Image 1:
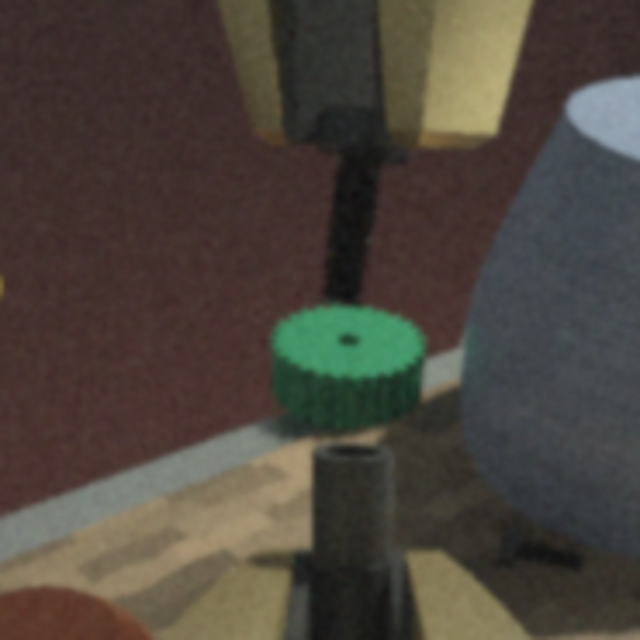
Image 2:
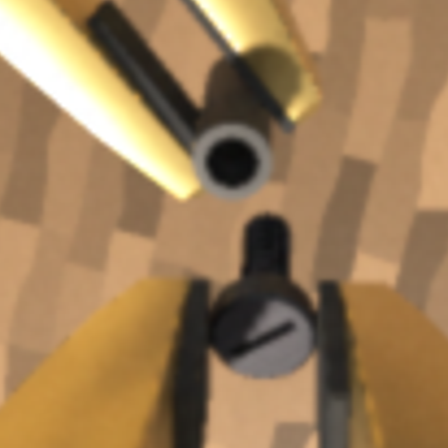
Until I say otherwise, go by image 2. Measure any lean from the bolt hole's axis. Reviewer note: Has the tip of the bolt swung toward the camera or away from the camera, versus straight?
The tip has swung 10° toward the camera.
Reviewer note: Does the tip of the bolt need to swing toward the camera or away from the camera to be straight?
The tip needs to swing 10° away from the camera.
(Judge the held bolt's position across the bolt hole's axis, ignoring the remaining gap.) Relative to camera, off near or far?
Far
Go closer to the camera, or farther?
Closer.
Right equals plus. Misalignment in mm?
4.8 mm
